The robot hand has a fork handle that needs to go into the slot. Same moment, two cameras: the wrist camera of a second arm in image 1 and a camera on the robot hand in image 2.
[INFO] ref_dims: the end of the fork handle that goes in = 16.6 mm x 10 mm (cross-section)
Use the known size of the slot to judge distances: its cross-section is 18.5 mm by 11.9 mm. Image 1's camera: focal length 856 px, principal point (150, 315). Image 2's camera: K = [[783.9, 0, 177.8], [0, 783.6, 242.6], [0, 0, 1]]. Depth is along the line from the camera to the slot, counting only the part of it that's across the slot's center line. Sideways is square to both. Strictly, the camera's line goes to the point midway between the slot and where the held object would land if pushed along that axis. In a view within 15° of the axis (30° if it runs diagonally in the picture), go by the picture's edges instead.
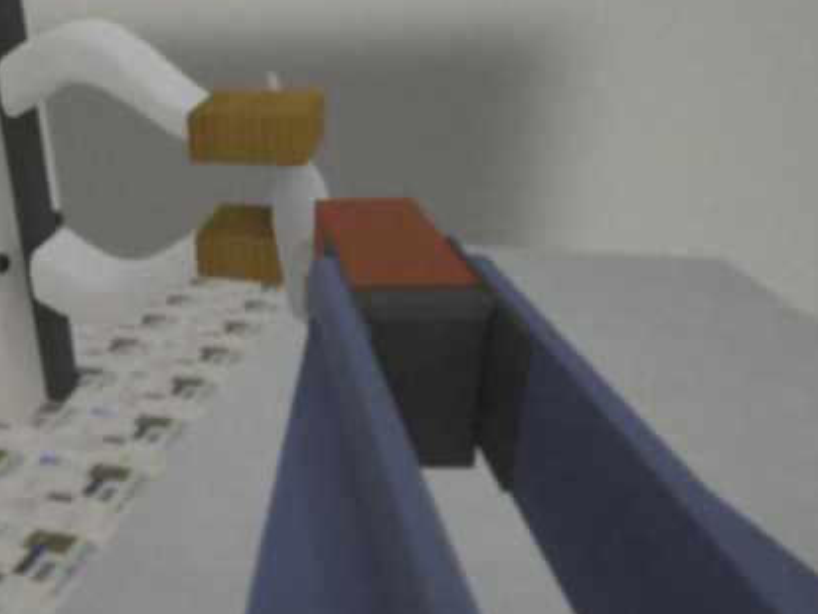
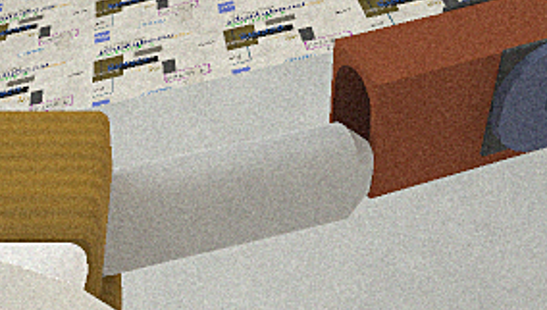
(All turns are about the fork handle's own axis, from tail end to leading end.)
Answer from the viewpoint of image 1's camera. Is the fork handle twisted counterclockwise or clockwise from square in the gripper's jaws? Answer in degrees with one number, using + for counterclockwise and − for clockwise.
-2.2
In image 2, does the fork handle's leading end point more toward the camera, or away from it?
Away
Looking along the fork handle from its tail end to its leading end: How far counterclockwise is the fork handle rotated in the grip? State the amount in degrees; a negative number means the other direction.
+2.2
